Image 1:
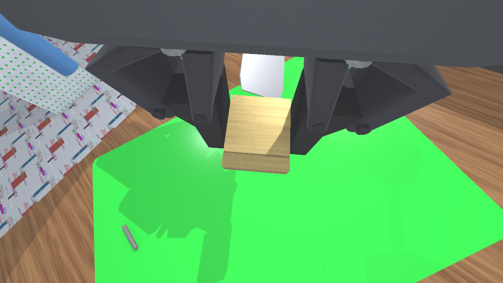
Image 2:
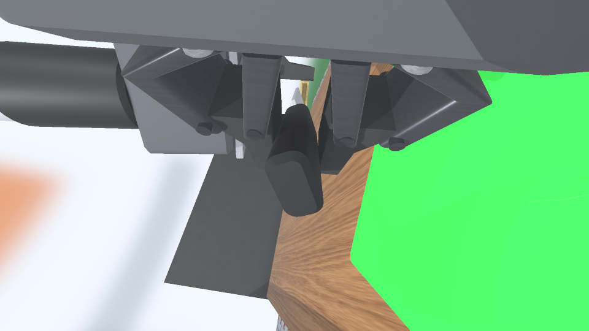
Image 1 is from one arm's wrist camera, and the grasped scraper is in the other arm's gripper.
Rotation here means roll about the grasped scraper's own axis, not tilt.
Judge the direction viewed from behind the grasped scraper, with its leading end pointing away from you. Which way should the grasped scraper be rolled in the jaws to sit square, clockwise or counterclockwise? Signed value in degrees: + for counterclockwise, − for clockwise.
-23
